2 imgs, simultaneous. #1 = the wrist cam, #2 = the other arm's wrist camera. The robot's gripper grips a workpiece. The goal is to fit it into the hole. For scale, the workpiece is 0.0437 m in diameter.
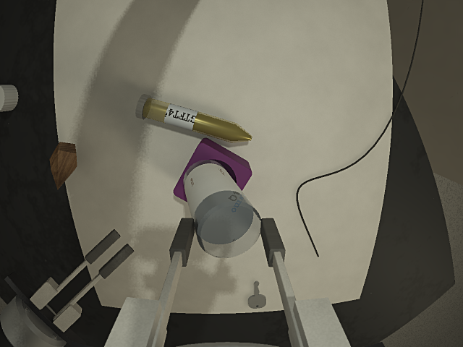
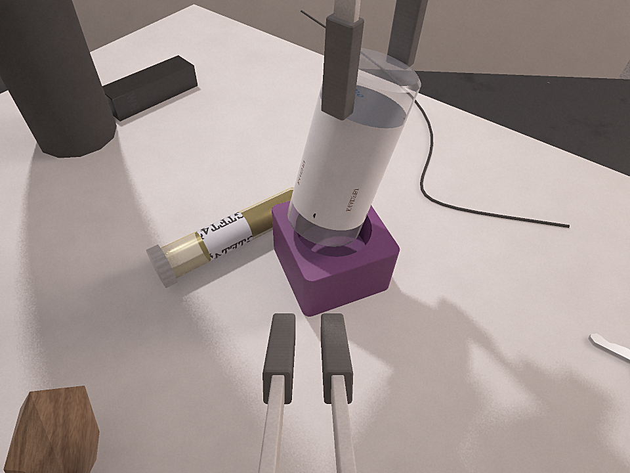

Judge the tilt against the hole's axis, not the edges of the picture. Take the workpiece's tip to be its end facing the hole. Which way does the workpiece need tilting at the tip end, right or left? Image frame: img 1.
Right
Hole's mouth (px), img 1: [213, 182]
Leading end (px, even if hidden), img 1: [205, 180]
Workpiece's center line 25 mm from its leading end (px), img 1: [210, 190]
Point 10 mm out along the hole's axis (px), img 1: [212, 185]
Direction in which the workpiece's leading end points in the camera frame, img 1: [-0.26, -0.33, 0.91]
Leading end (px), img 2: [323, 222]
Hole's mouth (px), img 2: [333, 226]
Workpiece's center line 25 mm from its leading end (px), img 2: [334, 189]
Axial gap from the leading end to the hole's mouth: 6.6 mm
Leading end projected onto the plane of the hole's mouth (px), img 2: [322, 230]
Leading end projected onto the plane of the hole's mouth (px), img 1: [206, 178]
